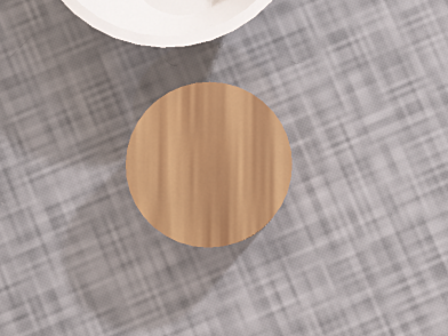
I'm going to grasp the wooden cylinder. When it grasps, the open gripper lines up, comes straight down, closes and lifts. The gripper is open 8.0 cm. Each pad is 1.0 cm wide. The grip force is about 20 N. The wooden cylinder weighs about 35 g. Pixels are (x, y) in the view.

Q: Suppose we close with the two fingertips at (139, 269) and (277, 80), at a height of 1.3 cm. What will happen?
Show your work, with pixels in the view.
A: Way in: clear.
The fingers overlap it by 1.4 cm from their tips.
Width at the pads: 5.1 cm
Once gripped, the pads press on it head-on.
Weight: about 35 g
Center of mass: (212, 169), 0.0 cm horizontally from the middle of where it's gripped
The pads can hold that.
Answer: It's held firmly, and lifts cleanly.
